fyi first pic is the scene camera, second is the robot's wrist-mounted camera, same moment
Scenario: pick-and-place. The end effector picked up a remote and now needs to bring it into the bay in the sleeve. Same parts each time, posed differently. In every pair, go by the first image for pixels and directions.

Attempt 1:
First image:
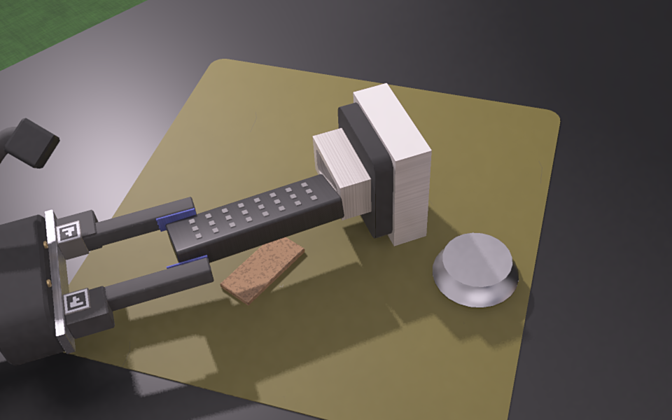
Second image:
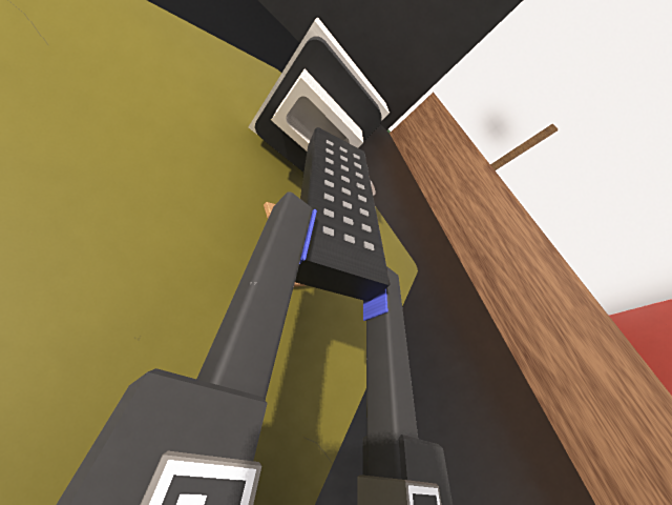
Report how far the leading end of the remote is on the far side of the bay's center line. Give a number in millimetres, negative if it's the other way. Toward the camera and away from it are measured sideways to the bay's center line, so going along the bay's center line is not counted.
-12.1

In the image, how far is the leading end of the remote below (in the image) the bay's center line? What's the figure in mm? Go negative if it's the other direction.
+13.1

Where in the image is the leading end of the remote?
(333, 194)

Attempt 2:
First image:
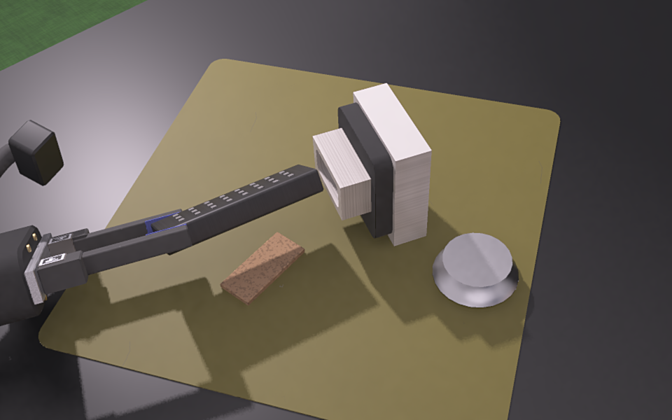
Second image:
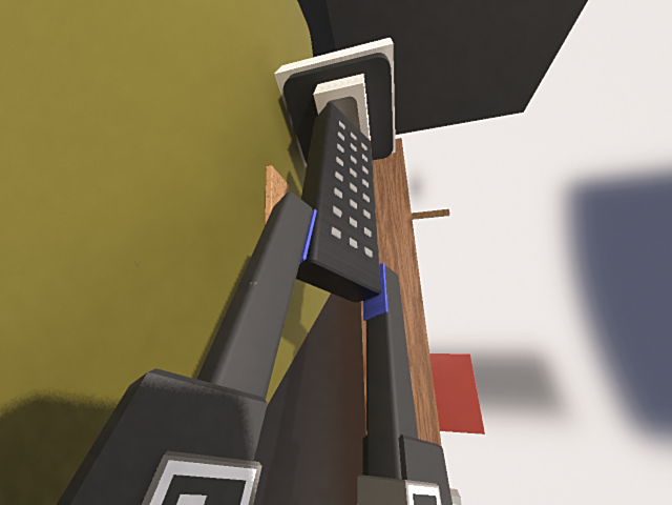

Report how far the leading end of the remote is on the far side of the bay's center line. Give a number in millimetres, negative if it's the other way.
+3.6

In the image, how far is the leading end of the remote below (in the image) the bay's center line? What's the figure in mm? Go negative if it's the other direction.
-4.0

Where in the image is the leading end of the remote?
(311, 177)

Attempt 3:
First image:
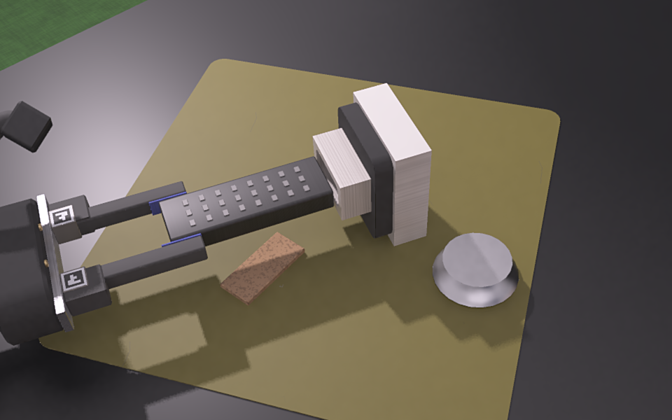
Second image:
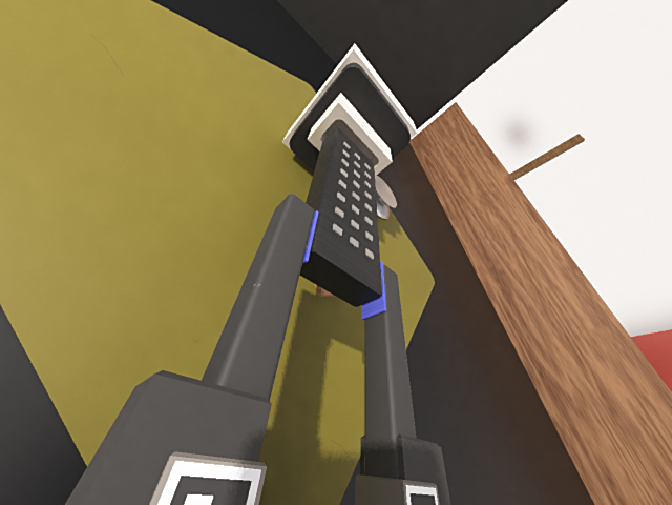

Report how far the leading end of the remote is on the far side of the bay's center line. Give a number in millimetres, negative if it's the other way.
+1.1

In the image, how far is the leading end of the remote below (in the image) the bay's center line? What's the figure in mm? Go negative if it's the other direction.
+1.5

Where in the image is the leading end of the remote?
(324, 180)

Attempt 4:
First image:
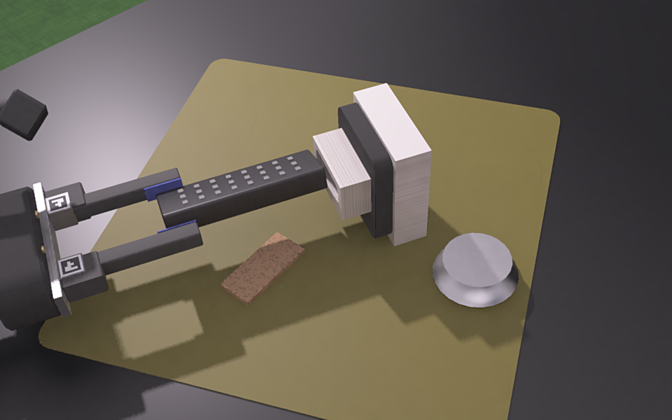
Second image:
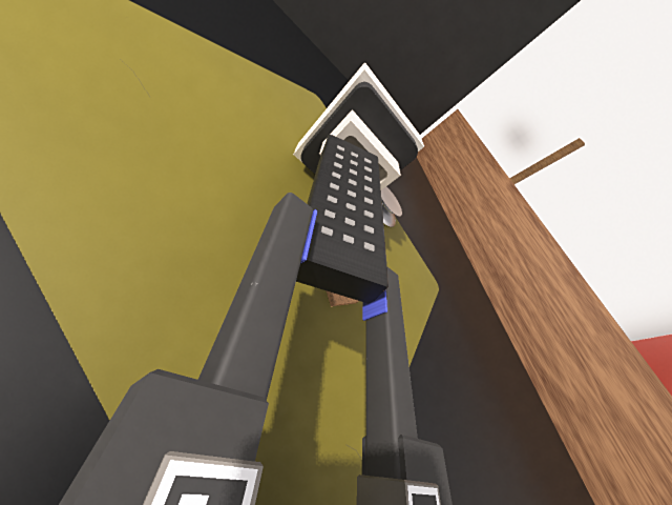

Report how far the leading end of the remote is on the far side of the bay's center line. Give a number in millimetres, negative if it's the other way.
+8.4

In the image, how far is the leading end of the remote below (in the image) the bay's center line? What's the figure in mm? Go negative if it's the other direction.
-8.9

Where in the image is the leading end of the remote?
(318, 168)

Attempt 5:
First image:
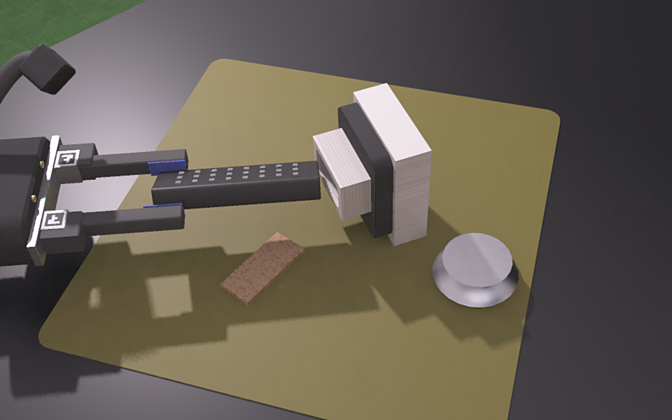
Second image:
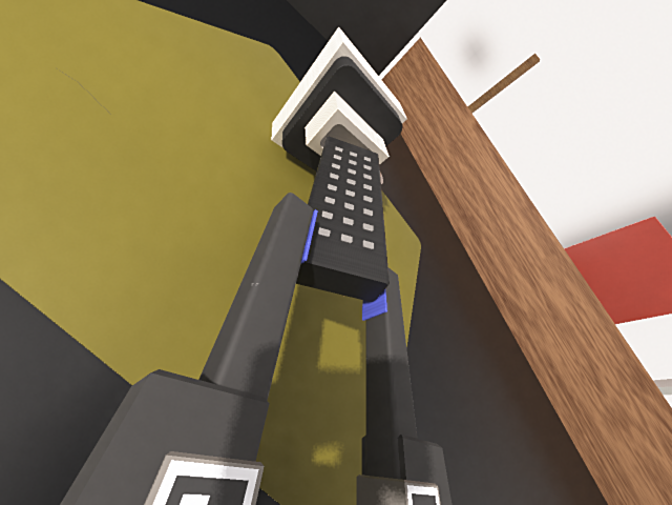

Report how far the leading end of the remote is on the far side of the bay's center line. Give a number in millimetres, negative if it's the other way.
+0.5

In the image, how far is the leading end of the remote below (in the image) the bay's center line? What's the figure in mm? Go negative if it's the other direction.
-0.5

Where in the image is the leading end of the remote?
(319, 179)

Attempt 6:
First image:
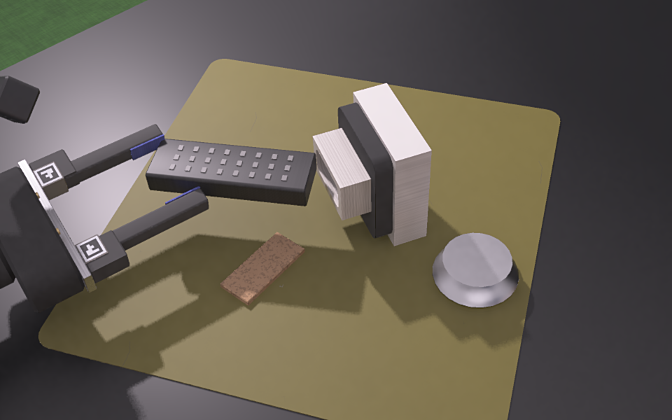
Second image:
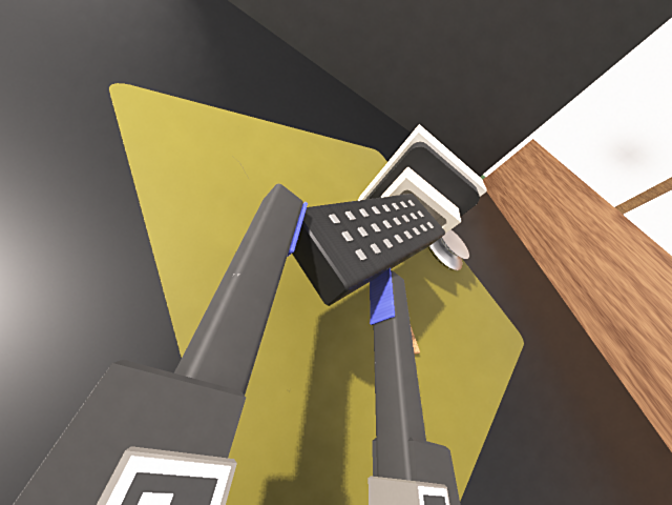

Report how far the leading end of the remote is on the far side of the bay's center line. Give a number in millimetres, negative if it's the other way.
-2.0

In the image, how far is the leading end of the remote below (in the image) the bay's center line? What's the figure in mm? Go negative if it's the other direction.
-2.3

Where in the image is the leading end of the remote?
(311, 179)
